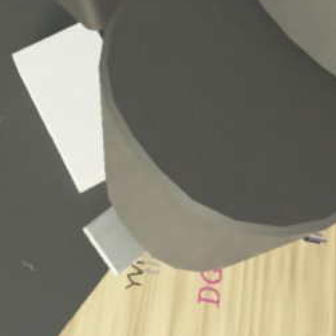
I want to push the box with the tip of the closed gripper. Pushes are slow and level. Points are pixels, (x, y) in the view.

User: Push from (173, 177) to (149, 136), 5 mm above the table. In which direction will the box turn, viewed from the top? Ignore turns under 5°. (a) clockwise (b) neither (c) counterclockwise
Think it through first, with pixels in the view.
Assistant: In the view, it goes mostly up.
The center of mass is at (84, 103). Projected to the push's height, it's at (85, 107).
The push's line passes right of the center of mass.
Pushing up, right of the center of mass, turns it counterclockwise.
Answer: c
